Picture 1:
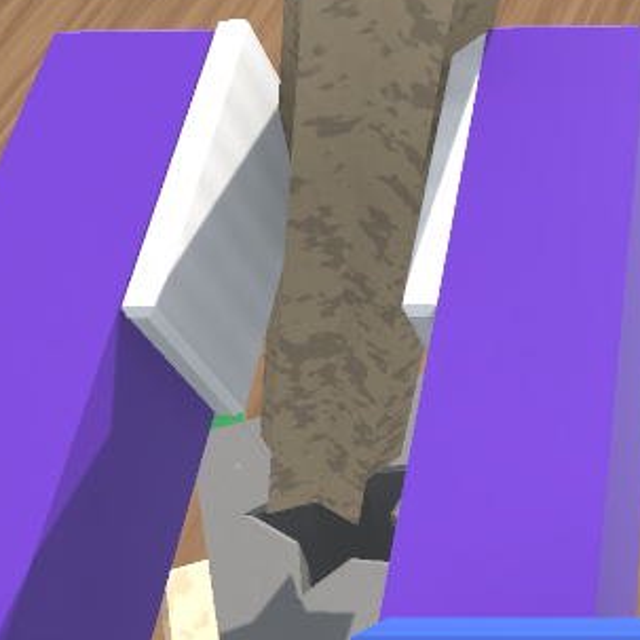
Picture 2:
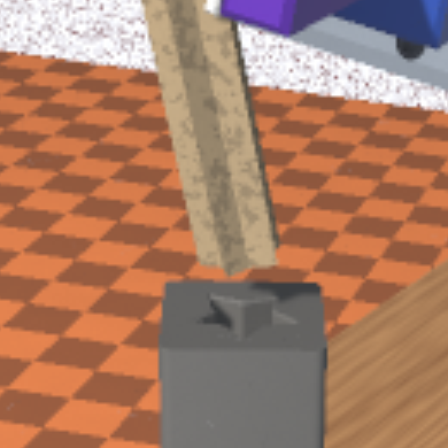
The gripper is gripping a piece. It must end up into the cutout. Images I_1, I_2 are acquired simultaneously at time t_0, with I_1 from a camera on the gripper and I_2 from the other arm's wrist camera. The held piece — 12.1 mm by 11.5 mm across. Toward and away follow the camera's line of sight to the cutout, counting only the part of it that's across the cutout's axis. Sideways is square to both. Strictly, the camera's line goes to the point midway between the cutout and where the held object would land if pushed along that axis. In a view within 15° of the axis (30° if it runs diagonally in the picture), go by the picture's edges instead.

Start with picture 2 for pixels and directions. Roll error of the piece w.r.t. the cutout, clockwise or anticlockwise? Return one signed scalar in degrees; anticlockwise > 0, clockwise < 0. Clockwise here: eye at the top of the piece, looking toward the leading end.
-22
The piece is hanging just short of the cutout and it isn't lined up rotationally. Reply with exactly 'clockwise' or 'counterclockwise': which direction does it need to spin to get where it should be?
counterclockwise
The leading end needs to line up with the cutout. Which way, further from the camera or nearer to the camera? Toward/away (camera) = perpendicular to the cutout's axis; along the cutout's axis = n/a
further
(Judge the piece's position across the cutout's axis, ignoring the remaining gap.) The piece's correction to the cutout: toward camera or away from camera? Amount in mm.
Away from camera, 0.7 mm.
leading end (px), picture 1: (326, 465)
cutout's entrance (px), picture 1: (341, 513)
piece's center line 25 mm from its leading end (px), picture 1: (347, 306)
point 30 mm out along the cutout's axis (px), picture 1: (289, 351)
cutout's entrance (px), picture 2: (243, 314)
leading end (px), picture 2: (243, 260)
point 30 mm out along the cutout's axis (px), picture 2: (243, 116)
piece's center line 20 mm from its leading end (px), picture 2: (216, 126)
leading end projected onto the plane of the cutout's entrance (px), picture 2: (243, 316)
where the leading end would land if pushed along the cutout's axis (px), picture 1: (339, 506)
